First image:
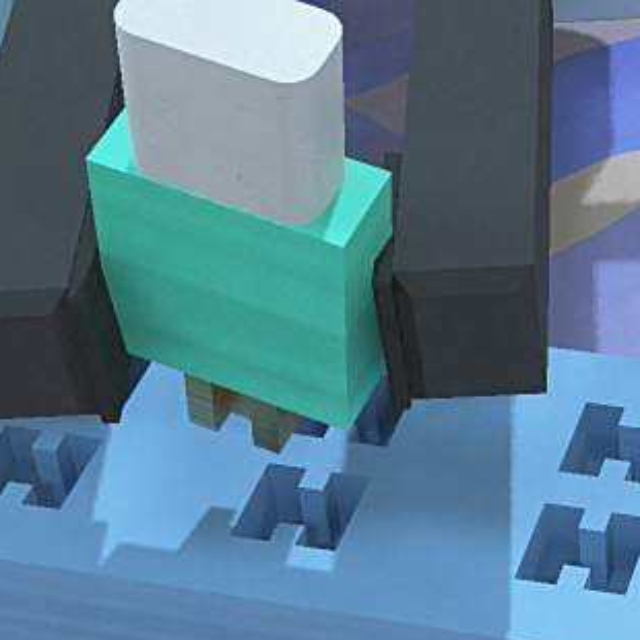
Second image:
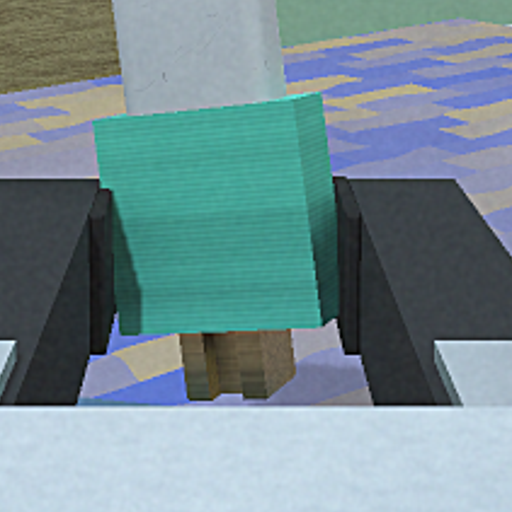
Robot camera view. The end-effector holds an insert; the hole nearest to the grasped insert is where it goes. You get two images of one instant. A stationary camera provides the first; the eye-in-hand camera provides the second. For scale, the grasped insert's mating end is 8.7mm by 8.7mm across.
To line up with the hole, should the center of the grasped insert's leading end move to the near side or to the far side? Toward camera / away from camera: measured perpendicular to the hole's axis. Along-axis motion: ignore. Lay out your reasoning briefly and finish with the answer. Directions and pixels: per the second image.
The second image: leading end at (243, 389), hole at (216, 463)
The first image: leading end at (257, 405), hole at (301, 506)
Let g be the gap along the axis, d the offset away from the second image's camera, and s the offset to the right in the second image
s ≈ 2.9 mm
In the second image it looks 7.3 mm out along the axis: 0.89 g + 0.46 d = 7.3
In the first image it looks 9.4 mm out along the axis: 0.75 g - 0.65 d + 0.13 s = 9.4
Solving: g = 9.6 mm, d = -2.8 mm
So: far side
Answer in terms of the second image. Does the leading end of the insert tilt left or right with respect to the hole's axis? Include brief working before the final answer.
Leading end at (243, 389)
30 mm back along its center line: (205, 100)
If it were straight, that would be at (238, 105)
The difference has a component of 32.5 px left
At about 9.96 px/mm, that's 32.5 / 9.96 = 3.3 mm
Its rear end leans asin(3.3 / 30) = 6° that way, so its leading end points right
So: right
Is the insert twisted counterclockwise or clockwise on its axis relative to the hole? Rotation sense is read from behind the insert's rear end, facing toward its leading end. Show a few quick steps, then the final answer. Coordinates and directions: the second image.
Across its leading end, its midline runs from (206, 389) to (280, 388)
Matched to the hole, that would run from (204, 391) to (281, 386)
So it's rolled about 7° clockwise
So: clockwise
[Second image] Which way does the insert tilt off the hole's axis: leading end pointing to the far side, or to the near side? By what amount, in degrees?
11° to the near side
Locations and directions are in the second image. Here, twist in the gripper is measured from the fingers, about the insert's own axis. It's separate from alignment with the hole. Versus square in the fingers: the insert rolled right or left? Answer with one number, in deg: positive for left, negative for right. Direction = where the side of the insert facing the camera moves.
22
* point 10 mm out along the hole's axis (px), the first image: (286, 420)
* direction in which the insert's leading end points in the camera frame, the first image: [-0.07, 0.60, 0.79]
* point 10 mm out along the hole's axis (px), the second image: (215, 375)
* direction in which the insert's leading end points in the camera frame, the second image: [0.13, 0.99, 0.01]
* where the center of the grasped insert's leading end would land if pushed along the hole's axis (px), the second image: (244, 475)
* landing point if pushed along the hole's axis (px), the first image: (272, 487)
